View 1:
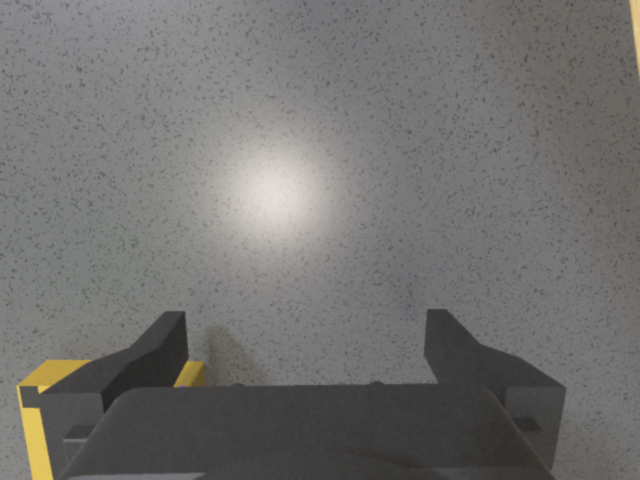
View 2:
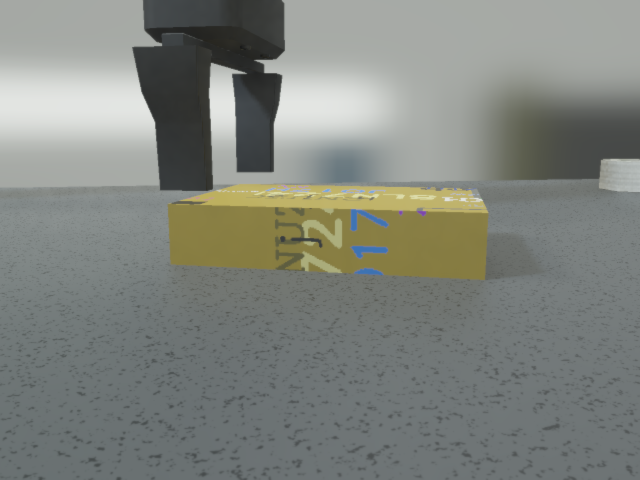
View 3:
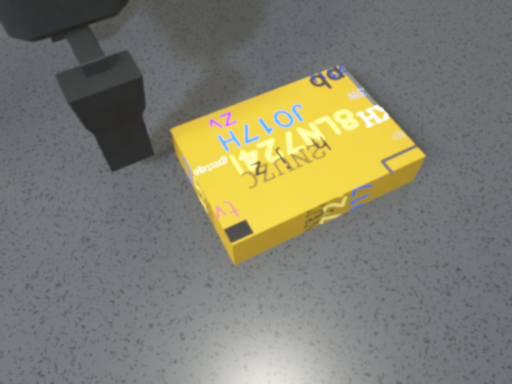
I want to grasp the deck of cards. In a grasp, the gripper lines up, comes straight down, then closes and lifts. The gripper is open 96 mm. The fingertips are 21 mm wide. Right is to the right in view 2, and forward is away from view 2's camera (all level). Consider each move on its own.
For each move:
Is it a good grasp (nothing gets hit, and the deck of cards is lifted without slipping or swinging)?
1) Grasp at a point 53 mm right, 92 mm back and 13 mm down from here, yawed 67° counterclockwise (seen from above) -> No
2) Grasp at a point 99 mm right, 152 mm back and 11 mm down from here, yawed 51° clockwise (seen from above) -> No
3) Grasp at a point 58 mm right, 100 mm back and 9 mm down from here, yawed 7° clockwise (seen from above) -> Yes
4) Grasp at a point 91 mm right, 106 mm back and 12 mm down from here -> Yes
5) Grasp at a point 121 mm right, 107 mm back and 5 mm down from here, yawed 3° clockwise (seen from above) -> No
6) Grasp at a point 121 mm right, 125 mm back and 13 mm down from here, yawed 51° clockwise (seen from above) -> No
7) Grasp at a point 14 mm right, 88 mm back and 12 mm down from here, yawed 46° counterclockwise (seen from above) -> No
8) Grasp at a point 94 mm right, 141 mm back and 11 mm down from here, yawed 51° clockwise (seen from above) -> No
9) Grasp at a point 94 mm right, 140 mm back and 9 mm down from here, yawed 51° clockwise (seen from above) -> No
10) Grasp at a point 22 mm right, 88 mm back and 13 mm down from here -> Yes
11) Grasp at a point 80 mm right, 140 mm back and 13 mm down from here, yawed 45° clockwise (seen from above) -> No
